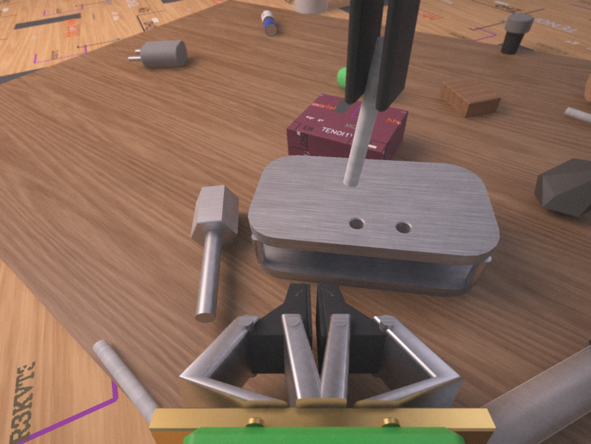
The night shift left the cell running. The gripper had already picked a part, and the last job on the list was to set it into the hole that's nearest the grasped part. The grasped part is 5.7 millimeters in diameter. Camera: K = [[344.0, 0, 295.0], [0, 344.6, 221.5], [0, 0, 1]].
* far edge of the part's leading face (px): [351, 178]
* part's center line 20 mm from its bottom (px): [362, 136]
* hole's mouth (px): [356, 223]
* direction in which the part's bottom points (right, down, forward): [-0.09, 0.72, 0.69]
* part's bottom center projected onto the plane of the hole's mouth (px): [347, 223]

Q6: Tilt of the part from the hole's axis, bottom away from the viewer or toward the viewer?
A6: toward

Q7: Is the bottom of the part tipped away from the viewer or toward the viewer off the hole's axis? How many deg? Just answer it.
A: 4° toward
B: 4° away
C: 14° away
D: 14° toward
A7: A
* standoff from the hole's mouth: 22 mm

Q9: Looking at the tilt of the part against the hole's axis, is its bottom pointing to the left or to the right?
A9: left
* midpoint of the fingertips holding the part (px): [374, 96]
